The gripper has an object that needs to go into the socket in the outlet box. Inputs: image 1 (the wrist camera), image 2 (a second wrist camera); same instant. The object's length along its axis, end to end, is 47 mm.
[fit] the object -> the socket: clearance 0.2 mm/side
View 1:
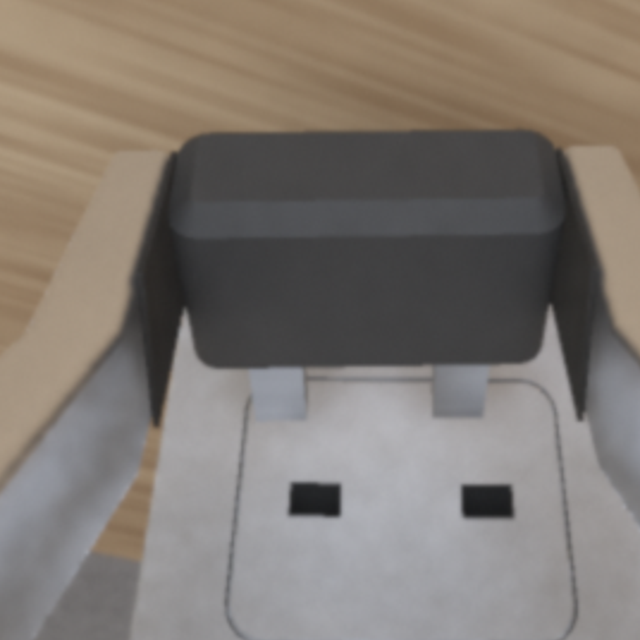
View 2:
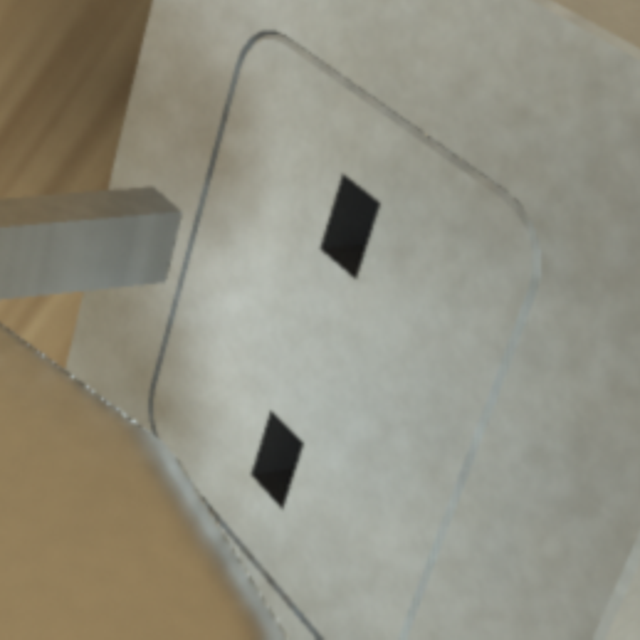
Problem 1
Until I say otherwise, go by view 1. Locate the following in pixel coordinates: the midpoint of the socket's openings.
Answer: (401, 500)

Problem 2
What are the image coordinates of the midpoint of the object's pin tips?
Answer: (369, 406)

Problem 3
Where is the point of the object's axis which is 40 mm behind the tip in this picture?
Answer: (367, 208)

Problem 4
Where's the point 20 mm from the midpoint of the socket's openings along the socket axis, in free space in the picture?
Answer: (403, 422)

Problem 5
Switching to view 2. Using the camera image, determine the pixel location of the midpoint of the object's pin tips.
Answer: (136, 352)

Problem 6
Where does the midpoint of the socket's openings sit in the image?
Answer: (311, 347)

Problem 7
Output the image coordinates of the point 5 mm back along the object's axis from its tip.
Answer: (82, 358)

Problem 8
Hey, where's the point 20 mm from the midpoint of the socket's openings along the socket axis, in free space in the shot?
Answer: (89, 375)

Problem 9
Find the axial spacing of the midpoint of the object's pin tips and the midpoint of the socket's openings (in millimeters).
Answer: 11 mm

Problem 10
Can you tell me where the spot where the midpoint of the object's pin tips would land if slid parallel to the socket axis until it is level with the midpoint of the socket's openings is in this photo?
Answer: (246, 339)

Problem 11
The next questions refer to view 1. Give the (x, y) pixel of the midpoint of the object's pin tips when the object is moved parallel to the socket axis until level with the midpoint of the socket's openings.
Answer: (370, 446)

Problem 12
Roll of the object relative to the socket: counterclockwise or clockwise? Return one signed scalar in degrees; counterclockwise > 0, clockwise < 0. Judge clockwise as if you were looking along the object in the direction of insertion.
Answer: 1

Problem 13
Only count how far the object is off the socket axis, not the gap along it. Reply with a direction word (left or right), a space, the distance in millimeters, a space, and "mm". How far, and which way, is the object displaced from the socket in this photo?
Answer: left 4 mm

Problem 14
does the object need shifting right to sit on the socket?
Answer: yes

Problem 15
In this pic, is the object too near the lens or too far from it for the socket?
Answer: Too far

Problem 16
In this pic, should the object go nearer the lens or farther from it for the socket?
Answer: Nearer
